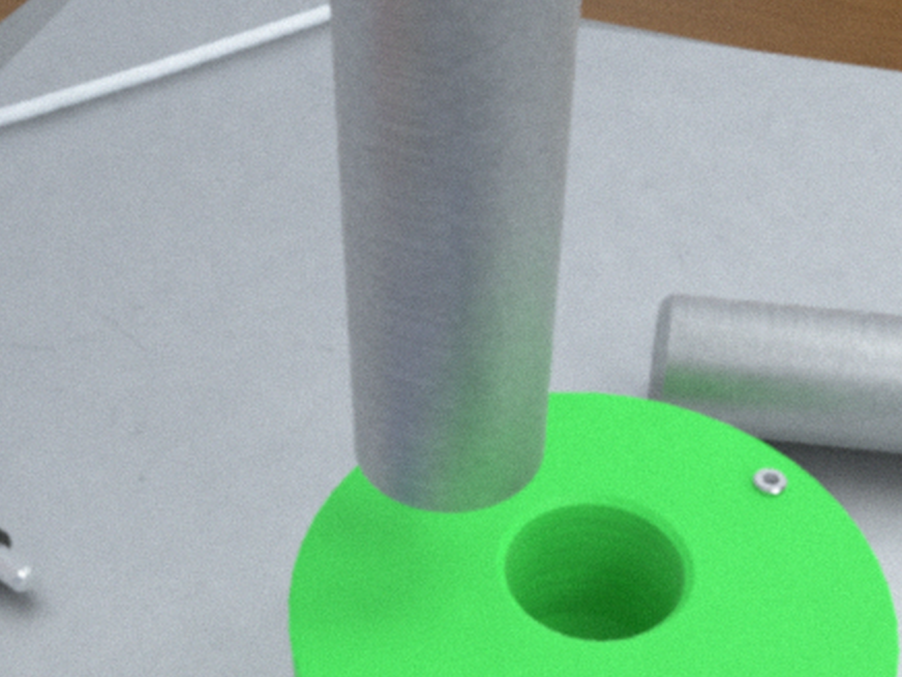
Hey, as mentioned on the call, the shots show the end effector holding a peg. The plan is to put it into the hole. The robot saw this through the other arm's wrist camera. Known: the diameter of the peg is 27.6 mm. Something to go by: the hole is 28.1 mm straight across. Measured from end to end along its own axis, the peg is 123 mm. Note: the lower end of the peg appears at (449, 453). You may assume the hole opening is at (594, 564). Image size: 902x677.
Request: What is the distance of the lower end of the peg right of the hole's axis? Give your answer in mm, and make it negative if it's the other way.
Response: -22.9
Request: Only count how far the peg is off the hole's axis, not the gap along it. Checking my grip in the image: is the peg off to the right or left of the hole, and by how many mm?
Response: Left, 22.9 mm
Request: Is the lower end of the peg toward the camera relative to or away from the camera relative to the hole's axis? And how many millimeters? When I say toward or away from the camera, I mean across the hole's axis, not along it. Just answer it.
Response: 1.8 mm away
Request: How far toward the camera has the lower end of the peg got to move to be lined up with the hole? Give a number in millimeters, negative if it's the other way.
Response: 1.8
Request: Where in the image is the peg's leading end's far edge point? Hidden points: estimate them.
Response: (456, 399)
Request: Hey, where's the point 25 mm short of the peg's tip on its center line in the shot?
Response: (451, 319)
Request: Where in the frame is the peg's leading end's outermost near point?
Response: (442, 512)
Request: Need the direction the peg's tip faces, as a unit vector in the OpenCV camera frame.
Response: [0.00, 0.69, 0.72]
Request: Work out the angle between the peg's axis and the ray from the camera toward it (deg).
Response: 45
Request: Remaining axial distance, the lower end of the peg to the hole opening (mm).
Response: 20.1 mm
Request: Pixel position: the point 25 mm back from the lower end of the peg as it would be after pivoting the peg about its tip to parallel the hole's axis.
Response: (451, 319)
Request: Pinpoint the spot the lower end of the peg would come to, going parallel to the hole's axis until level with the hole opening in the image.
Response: (448, 545)
